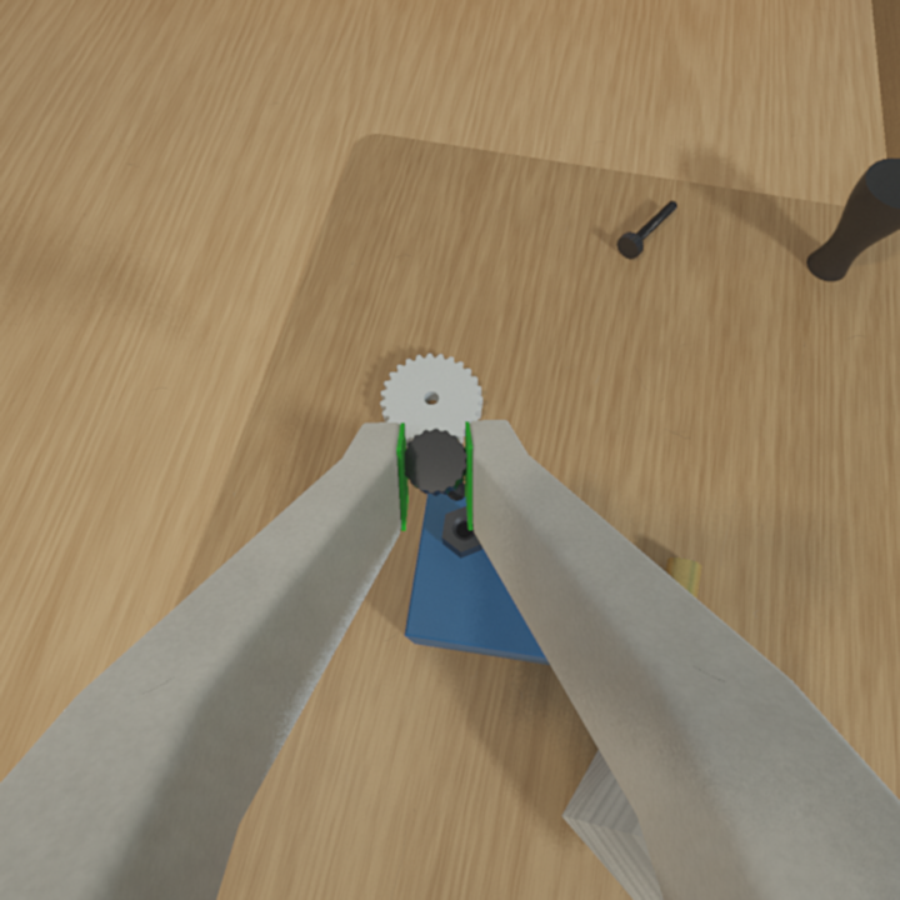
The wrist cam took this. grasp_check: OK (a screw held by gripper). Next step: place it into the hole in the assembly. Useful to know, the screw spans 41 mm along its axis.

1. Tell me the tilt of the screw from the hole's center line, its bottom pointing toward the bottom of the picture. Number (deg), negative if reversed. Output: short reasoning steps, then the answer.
Bottom at x=457, y=491
30 mm back along its center line: x=441, y=470
If it were straight, that would be at x=457, y=453
The difference has a component of 15.7 px toward the bottom of the picture
At about 3.96 px/mm, that's 15.7 / 3.96 = 4.0 mm
Its back end leans asin(4.0 / 30) = 8° that way, so its bottom points toward the top of the picture
So: -8

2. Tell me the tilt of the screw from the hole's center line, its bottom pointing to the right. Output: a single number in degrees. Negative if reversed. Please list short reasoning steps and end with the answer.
Bottom at x=457, y=491
30 mm back along its center line: x=441, y=470
If it were straight, that would be at x=457, y=453
The difference has a component of 16.0 px to the left
At about 4.22 px/mm, that's 16.0 / 4.22 = 3.8 mm
Its back end leans asin(3.8 / 30) = 7° that way, so its bottom points to the right
So: 7

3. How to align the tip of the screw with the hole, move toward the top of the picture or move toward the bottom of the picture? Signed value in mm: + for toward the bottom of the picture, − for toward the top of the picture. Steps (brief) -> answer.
Bottom at x=457, y=491, hole at x=464, y=528
Gap along the axis ≈ 41.3 mm
Pushed straight in, it lands at x=457, y=526
Its miss has a component of 2.4 px toward the top of the picture
Scale that way ≈ 2.78 px/mm
Offset = 2.4 / 2.78 = 0.9 mm
So: 0.9

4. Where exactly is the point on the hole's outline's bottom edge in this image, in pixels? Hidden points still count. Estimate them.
x=464, y=537

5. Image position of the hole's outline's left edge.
x=455, y=528

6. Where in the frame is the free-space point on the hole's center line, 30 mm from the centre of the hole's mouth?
x=465, y=504

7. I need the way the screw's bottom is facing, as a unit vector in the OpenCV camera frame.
[0.15, 0.22, 0.96]

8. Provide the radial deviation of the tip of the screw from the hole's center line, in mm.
2.7
